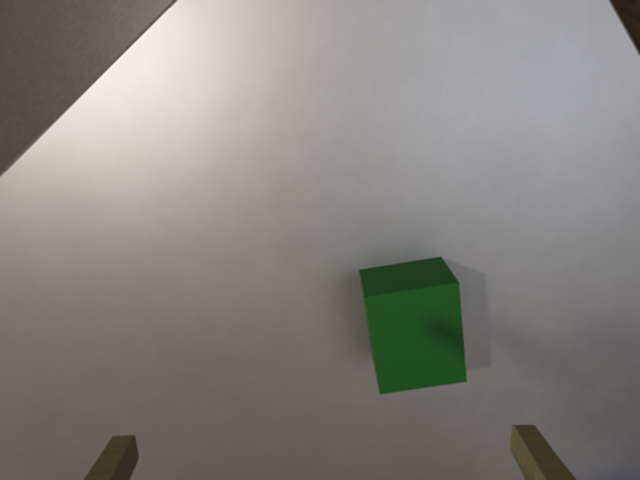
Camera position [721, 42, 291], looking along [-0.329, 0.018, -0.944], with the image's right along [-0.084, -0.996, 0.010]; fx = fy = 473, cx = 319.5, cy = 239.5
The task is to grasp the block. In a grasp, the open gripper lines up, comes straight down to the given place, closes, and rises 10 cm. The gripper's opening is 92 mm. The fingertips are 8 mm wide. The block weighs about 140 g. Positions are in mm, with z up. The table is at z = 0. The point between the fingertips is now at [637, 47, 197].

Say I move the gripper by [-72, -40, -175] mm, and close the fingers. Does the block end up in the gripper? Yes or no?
Yes

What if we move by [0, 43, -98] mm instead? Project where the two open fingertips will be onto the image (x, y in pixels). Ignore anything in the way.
[120, 289] and [328, 283]

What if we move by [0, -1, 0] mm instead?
[140, 445] and [514, 435]

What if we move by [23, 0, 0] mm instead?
[115, 363] and [515, 353]

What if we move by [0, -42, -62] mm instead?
[310, 312] and [560, 305]
